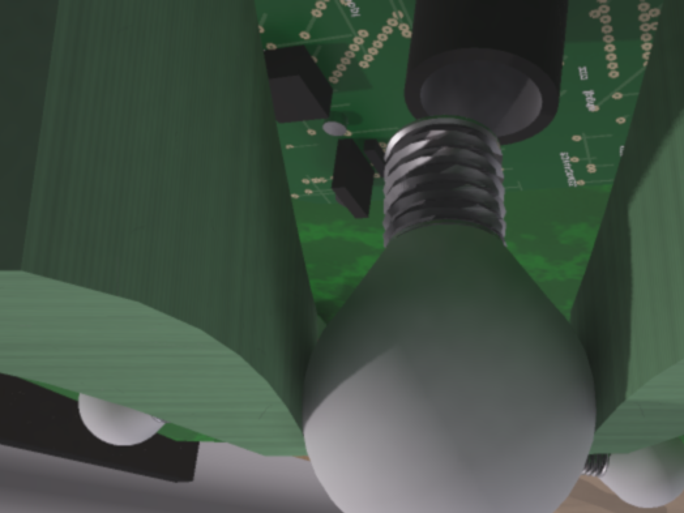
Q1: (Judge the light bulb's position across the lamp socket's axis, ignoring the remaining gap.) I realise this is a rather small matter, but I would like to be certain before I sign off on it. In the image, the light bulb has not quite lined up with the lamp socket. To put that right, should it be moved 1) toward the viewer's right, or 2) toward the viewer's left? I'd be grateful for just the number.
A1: 1

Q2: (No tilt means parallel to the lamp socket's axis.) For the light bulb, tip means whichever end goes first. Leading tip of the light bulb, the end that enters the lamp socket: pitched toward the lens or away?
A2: Away

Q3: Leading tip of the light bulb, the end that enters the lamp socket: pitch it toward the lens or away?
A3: Toward the lens

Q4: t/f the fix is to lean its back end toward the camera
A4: false

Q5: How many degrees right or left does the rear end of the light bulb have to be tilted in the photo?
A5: 7° left.

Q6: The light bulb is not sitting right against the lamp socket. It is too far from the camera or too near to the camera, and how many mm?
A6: Too near to the camera, by 2.3 mm.

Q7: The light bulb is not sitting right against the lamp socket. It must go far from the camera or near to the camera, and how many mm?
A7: Far from the camera, by 2.3 mm.

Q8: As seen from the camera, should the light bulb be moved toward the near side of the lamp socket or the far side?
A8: far
